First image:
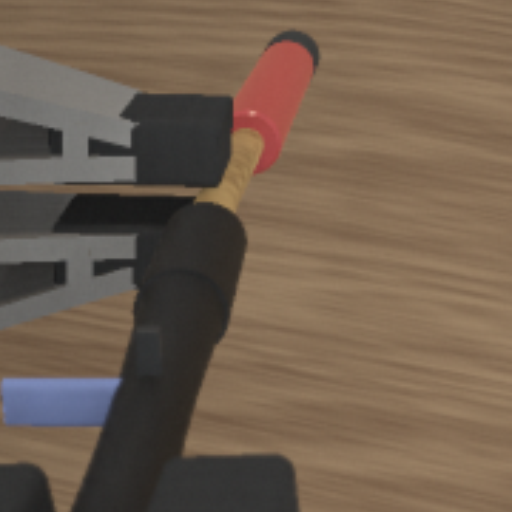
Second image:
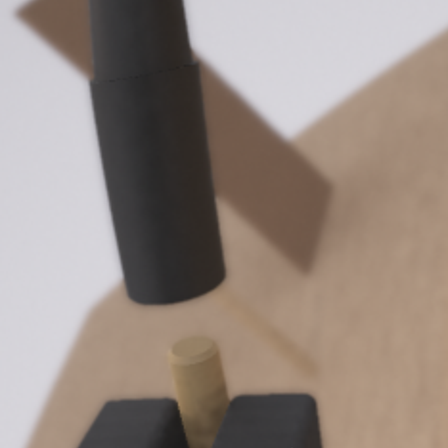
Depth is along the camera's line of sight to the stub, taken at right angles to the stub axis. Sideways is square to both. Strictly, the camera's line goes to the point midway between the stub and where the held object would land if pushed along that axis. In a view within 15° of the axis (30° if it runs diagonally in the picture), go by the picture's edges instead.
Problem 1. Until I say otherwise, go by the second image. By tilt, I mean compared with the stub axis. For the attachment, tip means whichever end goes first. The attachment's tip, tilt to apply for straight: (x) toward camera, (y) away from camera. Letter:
y
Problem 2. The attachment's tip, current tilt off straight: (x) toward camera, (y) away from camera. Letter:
x
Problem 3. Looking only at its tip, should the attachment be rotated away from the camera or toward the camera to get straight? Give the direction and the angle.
Away from the camera, 2.9°
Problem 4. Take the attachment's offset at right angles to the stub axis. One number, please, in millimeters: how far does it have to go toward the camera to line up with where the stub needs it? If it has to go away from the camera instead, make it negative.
+1 mm
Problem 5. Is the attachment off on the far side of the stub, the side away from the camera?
Yes
